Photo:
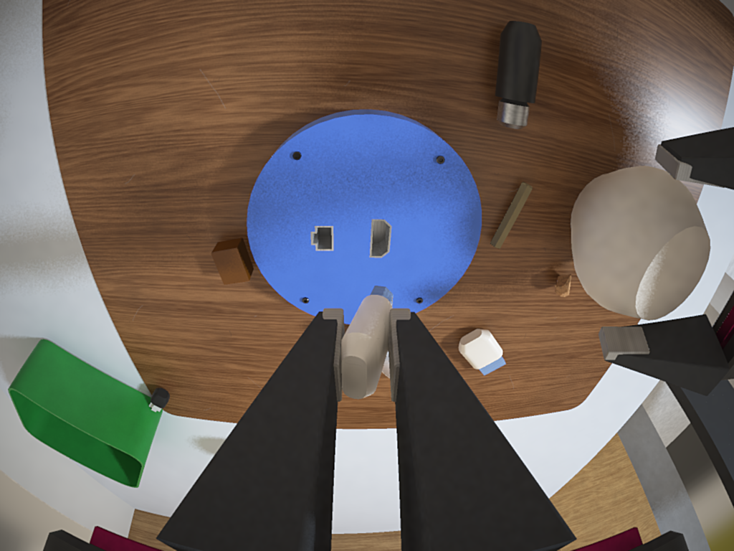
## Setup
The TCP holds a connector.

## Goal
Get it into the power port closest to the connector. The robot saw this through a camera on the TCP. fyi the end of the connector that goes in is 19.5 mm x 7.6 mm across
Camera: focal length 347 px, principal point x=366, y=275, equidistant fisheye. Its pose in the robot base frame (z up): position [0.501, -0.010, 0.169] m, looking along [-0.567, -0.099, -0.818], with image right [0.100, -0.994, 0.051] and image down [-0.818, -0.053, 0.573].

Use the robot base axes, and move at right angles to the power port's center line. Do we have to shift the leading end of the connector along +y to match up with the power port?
No
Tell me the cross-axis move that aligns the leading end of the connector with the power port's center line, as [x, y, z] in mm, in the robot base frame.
[7.8, -1.6, 0.0]
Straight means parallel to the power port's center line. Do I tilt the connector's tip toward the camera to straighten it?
Yes.
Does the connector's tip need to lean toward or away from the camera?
It needs to lean toward the camera.
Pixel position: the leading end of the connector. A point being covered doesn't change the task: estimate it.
x=383, y=307
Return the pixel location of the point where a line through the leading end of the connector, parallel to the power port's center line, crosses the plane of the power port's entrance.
x=375, y=252
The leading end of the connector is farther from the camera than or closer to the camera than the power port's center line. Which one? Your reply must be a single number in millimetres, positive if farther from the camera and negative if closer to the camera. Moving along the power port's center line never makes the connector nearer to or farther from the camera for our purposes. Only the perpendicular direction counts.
+7.1
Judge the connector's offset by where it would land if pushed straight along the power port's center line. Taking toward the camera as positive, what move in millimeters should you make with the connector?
7.1 mm
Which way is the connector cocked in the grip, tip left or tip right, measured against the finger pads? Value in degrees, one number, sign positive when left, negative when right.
-14
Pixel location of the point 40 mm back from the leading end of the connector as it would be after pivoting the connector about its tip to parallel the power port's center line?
x=393, y=386
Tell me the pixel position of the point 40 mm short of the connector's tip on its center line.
x=358, y=368
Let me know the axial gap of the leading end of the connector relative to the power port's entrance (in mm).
43.7 mm
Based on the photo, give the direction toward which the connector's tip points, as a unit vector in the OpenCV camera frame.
[0.23, -0.40, 0.89]
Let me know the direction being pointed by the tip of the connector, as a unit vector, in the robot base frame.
[-0.15, -0.30, -0.94]
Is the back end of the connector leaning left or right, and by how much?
Left, 15°
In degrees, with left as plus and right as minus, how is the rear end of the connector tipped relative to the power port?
+15°
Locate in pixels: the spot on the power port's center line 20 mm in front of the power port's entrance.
x=384, y=260
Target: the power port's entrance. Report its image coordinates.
x=380, y=239
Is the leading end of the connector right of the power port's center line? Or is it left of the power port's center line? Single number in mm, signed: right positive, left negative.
-3.5
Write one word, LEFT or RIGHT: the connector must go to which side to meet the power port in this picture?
RIGHT
